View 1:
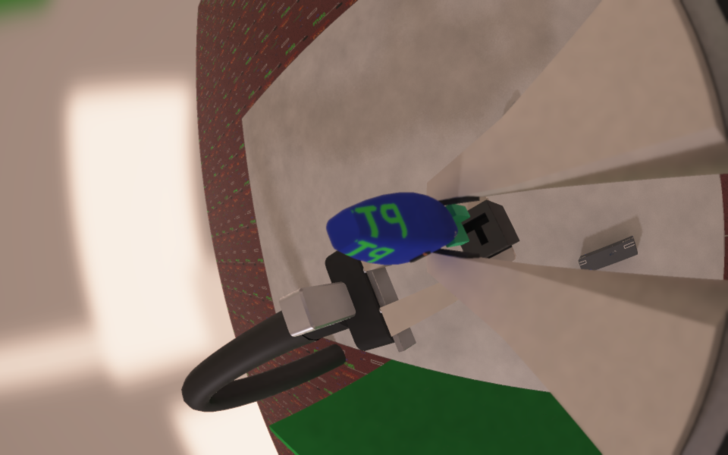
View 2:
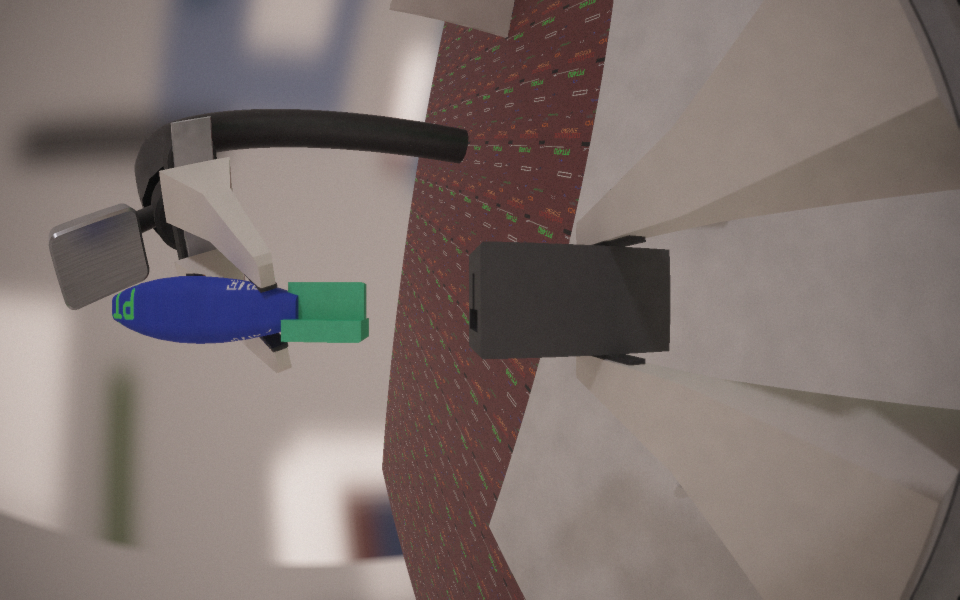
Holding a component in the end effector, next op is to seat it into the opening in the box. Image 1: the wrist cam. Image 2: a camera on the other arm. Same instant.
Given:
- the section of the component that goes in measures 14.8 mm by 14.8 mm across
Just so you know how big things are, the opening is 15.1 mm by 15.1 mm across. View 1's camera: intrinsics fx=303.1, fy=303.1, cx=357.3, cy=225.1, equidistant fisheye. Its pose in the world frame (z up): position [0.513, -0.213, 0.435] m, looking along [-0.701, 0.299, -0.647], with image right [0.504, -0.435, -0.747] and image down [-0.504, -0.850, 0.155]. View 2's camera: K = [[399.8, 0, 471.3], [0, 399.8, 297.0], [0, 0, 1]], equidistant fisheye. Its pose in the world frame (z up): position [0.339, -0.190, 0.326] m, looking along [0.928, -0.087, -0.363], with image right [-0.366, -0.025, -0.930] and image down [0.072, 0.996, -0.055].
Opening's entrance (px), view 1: (479, 231)
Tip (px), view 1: (459, 228)
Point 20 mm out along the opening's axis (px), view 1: (468, 231)
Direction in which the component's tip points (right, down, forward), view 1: [0.61, 0.00, 0.79]
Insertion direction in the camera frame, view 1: [0.61, 0.01, 0.79]
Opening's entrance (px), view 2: (473, 301)
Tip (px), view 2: (365, 311)
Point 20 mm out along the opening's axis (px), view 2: (396, 301)
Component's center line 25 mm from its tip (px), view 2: (274, 310)
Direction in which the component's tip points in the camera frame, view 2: [0.99, 0.00, 0.12]
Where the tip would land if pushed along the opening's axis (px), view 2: (474, 311)
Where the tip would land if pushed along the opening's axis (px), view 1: (475, 228)
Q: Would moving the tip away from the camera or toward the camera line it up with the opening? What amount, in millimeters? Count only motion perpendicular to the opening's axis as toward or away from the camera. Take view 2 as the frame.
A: Away, 1 mm
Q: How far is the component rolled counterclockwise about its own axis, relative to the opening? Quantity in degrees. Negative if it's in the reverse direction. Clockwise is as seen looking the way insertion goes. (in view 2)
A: 0
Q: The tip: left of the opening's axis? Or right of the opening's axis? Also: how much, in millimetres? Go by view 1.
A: Left, 2 mm
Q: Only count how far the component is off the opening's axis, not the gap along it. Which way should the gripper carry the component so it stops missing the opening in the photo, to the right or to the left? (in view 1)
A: It should carry it to the right.
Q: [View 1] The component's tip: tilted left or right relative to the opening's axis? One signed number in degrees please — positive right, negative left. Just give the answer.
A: 0
